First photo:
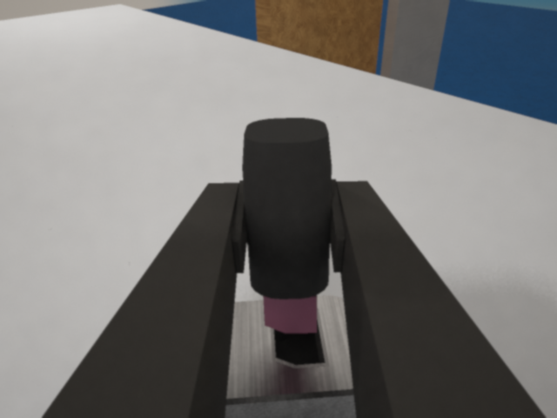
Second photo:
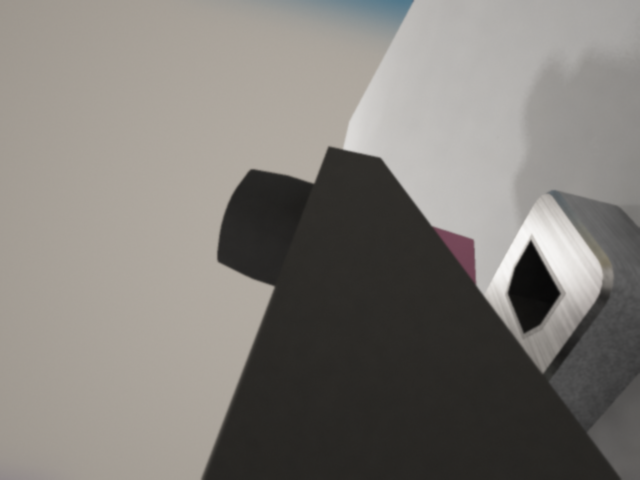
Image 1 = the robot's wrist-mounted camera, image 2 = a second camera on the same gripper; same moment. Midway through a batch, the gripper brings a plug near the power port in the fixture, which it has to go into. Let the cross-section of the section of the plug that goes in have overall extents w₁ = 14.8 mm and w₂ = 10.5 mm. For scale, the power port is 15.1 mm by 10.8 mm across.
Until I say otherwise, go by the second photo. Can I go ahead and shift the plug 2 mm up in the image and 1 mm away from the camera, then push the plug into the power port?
Not yet. Tilt the plug's back end 5.1 degrees down in the image and 7.0 degrees toward the camera, pivoting on its tip. Roll it 4.6 degrees counterclockwise, as seen from its back end. Then make that move, and guide it straight in.

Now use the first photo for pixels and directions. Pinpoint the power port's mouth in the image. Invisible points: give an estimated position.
(297, 337)

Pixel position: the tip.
(290, 309)

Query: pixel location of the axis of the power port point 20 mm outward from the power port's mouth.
(297, 273)

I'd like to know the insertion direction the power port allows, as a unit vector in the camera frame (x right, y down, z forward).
[0.03, 0.82, 0.56]

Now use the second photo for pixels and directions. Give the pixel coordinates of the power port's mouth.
(529, 289)

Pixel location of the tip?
(463, 289)

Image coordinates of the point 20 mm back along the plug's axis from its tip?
(347, 251)

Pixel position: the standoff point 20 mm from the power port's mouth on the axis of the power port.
(415, 262)

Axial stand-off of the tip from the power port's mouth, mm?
11 mm

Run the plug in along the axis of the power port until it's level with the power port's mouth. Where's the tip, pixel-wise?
(528, 304)

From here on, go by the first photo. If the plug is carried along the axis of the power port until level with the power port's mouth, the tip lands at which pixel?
(290, 344)
